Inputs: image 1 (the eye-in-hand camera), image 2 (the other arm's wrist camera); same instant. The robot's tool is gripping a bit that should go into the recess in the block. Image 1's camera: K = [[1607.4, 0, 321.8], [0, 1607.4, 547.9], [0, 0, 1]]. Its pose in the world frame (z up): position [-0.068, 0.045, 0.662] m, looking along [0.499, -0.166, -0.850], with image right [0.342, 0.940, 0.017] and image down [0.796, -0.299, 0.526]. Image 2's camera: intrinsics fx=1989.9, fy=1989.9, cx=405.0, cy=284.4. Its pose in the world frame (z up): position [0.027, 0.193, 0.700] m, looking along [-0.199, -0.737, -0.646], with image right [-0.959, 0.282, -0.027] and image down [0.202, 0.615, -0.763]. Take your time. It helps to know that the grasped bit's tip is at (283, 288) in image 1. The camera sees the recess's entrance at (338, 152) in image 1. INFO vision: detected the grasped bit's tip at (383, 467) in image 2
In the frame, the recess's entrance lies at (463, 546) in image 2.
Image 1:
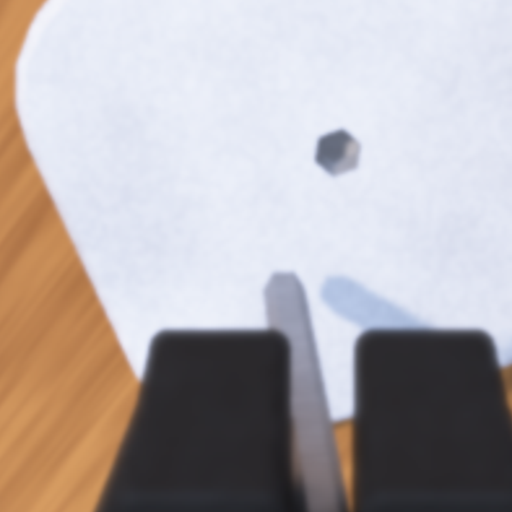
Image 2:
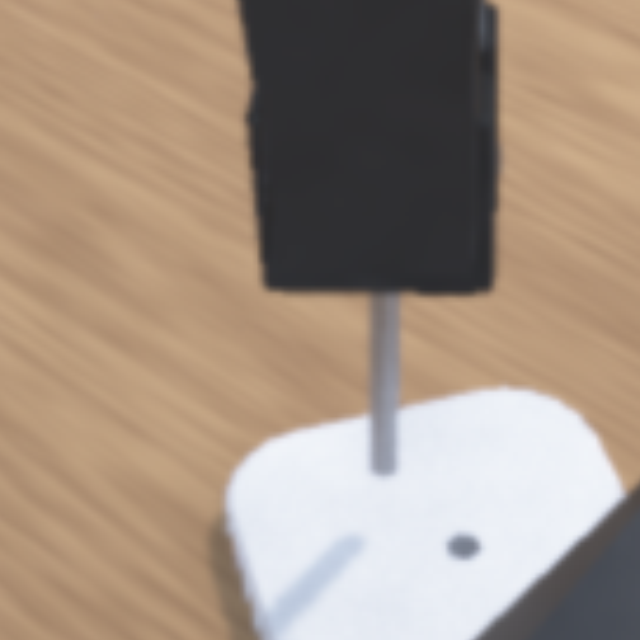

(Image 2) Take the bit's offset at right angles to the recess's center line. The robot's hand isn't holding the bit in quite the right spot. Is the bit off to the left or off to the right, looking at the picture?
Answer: It's off to the left.
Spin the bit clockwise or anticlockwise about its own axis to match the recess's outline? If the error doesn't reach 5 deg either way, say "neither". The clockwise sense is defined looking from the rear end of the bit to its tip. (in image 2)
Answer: Anticlockwise
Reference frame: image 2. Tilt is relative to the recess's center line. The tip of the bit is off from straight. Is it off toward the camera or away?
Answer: away
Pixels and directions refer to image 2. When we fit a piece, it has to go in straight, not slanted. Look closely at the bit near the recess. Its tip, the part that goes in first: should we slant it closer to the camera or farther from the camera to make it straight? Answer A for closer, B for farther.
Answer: A
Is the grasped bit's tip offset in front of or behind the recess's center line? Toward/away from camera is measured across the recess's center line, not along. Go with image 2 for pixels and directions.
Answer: Behind
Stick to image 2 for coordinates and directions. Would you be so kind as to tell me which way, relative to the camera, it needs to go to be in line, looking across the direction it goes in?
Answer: Toward the camera
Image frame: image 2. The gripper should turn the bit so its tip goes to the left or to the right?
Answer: So the tip goes to the right.
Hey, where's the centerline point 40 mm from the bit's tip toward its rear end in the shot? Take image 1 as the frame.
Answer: (316, 483)
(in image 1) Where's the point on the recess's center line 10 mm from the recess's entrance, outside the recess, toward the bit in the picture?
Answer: (340, 188)
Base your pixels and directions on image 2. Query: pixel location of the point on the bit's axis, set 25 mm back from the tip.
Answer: (385, 325)
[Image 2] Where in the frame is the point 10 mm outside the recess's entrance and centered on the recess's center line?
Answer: (462, 490)
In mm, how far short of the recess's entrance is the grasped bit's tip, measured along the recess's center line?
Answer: 8 mm
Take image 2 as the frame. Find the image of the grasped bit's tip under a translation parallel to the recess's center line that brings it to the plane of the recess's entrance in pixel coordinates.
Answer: (385, 513)
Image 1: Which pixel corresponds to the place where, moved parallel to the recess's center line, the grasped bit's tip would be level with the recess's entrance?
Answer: (284, 255)
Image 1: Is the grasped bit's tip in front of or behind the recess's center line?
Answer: Behind
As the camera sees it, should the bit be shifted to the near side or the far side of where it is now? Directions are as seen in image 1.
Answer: the near side
